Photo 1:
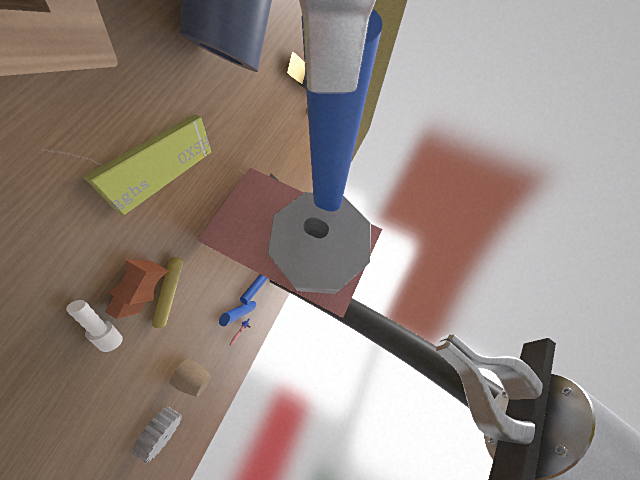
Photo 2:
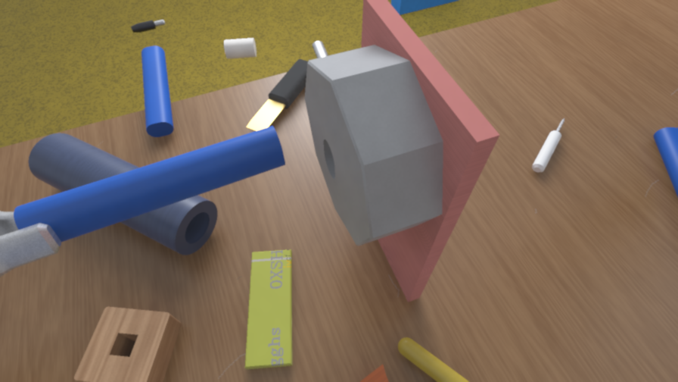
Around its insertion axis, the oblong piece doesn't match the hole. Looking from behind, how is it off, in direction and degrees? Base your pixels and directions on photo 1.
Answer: Counter-clockwise by 6°
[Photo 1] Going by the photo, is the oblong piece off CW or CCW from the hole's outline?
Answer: It's off 6° CCW.
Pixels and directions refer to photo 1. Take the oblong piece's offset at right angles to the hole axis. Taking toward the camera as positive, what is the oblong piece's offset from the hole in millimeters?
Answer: -14.4 mm
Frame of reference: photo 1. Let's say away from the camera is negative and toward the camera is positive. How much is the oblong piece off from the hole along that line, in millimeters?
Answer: -14.4 mm
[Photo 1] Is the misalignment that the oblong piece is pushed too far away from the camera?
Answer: Yes
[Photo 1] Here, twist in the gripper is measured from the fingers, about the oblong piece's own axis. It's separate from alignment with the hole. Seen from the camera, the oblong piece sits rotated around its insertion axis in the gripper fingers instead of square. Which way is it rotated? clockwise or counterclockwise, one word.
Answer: clockwise
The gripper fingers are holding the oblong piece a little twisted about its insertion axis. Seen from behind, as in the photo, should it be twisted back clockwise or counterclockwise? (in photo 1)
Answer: Counterclockwise
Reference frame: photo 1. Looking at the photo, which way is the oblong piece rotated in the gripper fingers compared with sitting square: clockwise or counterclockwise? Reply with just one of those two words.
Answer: clockwise
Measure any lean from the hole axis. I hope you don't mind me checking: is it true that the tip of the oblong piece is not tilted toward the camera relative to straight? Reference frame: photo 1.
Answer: Yes
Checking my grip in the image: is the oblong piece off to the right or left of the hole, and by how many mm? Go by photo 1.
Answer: Right, 7.3 mm
